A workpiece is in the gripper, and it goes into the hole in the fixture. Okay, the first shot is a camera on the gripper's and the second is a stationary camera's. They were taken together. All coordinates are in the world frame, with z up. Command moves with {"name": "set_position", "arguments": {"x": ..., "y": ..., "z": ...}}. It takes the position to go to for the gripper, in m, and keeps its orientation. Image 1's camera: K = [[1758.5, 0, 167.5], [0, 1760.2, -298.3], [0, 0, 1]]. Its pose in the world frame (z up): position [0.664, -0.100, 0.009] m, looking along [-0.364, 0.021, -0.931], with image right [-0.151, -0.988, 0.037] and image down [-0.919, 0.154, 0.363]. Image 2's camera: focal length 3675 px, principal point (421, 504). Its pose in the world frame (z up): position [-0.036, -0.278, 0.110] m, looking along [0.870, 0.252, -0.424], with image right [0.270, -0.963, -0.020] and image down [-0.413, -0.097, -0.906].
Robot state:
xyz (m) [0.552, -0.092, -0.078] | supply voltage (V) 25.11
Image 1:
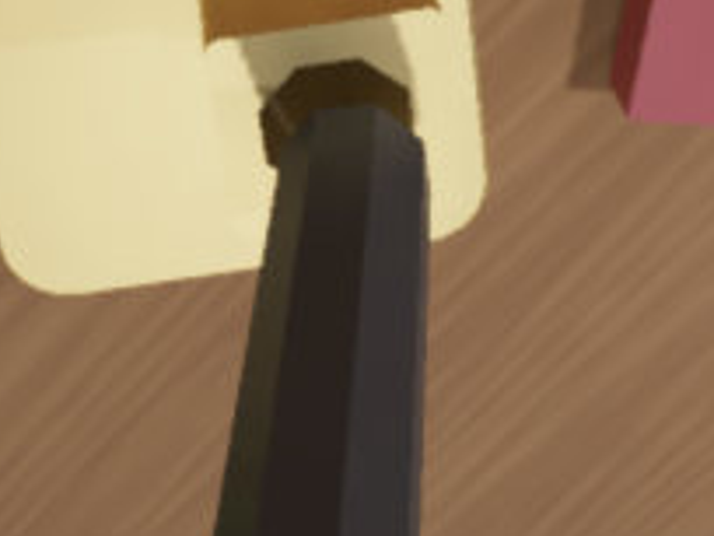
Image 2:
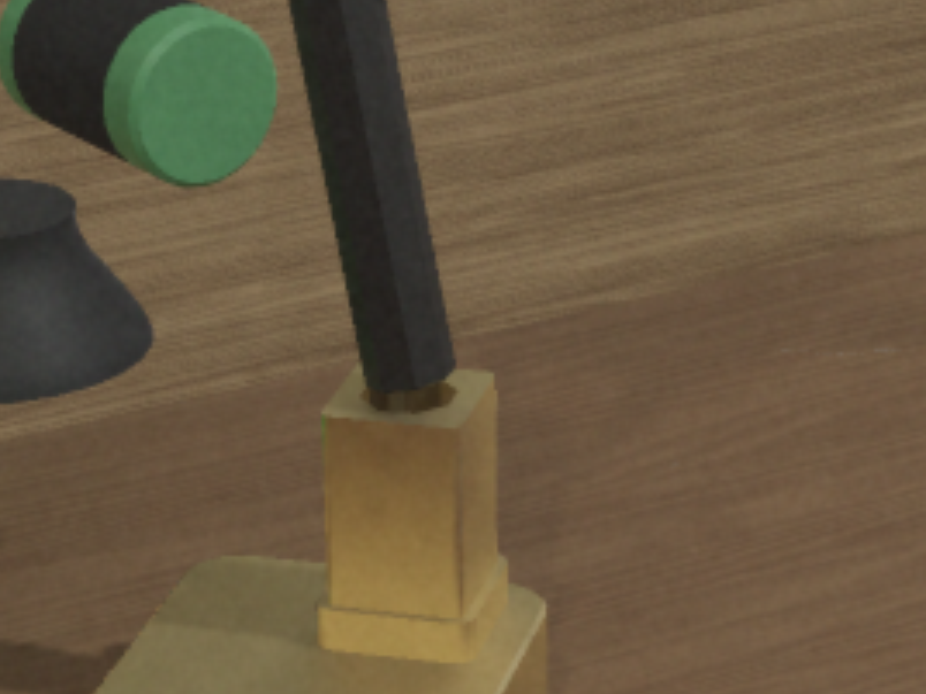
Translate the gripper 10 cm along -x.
{"name": "set_position", "arguments": {"x": 0.452, "y": -0.092, "z": -0.078}}
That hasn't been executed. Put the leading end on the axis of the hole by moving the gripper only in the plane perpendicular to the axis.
{"name": "set_position", "arguments": {"x": 0.554, "y": -0.091, "z": -0.078}}
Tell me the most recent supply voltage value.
25.11 V
